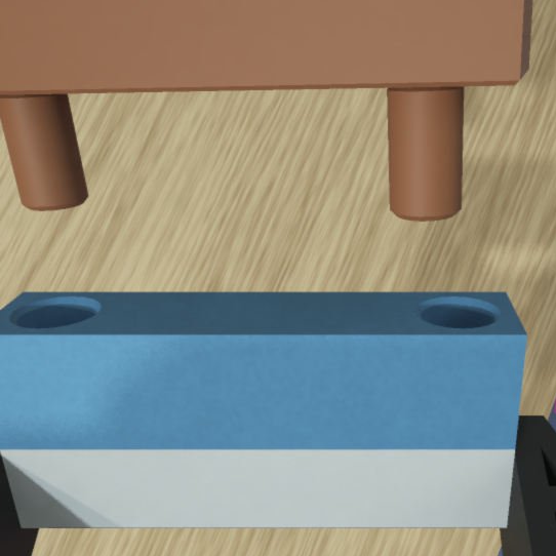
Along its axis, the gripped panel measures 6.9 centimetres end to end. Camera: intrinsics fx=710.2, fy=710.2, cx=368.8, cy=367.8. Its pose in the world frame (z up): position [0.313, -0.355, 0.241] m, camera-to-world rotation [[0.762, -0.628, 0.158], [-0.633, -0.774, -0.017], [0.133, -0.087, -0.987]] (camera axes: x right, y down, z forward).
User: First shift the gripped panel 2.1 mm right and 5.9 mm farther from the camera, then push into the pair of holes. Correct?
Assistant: No. That move goes the wrong way. Twist the gripped panel 14° counterclockwise, as seen from its back end. Shift the gripped panel 2.1 mm right and 5.9 mm closer to the camera. Then slide it straight in.
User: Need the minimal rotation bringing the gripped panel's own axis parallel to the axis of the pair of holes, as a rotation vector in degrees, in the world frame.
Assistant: [1, 0, -2]
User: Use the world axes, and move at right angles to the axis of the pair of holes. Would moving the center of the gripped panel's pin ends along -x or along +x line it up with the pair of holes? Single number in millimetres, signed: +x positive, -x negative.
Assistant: 0.1
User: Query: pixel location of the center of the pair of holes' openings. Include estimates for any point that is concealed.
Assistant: (256, 311)
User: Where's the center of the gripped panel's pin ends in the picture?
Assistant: (228, 209)
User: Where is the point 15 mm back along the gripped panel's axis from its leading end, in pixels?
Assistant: (210, 56)
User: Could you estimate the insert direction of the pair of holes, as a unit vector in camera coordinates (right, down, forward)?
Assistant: [0.00, 0.90, 0.44]
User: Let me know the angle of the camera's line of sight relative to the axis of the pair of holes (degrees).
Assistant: 69°
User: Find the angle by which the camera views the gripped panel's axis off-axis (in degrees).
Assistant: 77°
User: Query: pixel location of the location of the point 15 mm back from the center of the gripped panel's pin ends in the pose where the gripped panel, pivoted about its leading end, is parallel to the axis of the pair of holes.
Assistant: (215, 56)
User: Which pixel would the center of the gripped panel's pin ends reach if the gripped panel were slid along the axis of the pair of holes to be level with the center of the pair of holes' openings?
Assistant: (236, 293)
